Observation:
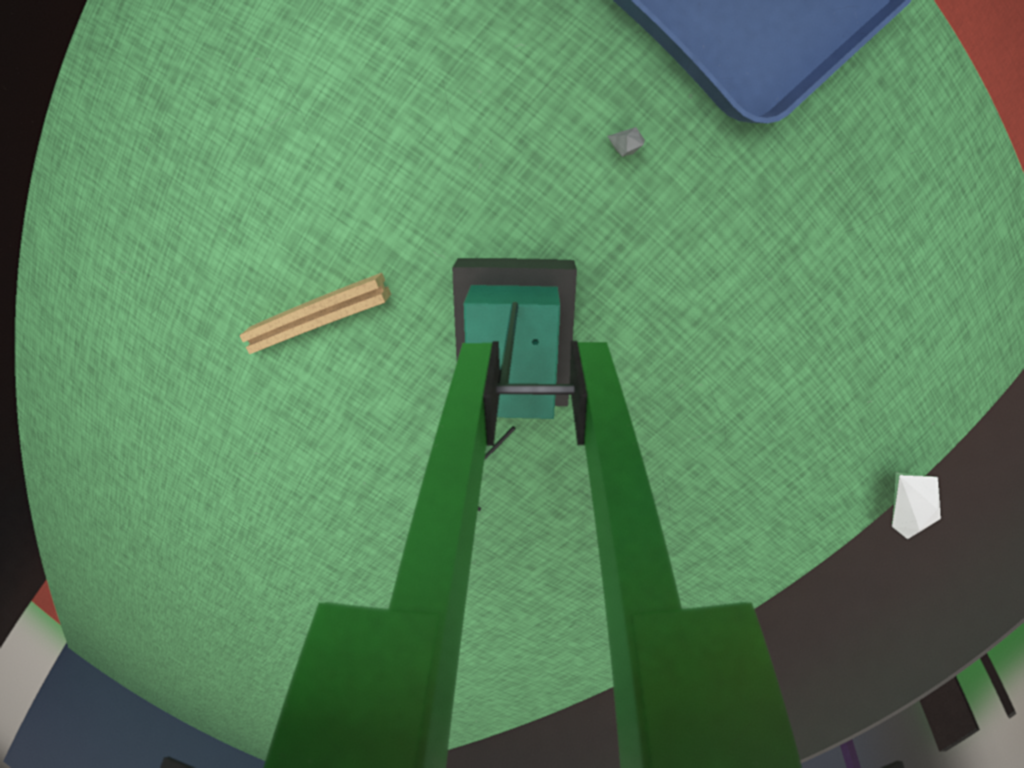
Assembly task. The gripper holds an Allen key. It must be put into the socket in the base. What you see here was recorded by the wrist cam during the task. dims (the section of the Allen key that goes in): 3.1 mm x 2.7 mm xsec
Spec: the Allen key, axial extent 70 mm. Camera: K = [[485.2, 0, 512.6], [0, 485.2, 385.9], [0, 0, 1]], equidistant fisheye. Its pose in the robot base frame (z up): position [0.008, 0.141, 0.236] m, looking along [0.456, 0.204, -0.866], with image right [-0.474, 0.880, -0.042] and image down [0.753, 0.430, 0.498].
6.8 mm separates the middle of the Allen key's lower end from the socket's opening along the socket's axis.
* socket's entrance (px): (535, 342)
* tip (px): (515, 304)
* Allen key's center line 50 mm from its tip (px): (506, 360)
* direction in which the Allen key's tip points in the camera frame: [0.06, -0.50, 0.87]
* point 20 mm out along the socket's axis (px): (535, 363)
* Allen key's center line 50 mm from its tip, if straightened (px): (508, 360)
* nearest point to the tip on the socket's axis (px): (535, 348)
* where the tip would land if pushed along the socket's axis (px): (515, 299)
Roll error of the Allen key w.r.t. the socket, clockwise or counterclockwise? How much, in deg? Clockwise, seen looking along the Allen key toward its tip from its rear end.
Unclear from this view: probably between 24° clockwise and 13° counterclockwise. I'd look again from closer, or from another side.
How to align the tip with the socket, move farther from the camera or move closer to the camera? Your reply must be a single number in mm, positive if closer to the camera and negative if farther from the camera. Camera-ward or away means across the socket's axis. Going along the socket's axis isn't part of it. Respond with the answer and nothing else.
-19.3
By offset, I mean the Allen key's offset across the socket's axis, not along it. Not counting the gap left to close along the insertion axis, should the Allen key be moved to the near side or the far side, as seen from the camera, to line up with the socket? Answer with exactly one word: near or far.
far
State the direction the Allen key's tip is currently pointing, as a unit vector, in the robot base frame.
[-0.01, 0.01, -1.00]
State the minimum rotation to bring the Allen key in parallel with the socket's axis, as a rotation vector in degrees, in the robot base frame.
[-1, 0, 0]
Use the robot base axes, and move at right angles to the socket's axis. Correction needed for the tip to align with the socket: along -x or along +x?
+x
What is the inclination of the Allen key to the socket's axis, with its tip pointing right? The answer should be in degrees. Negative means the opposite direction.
1
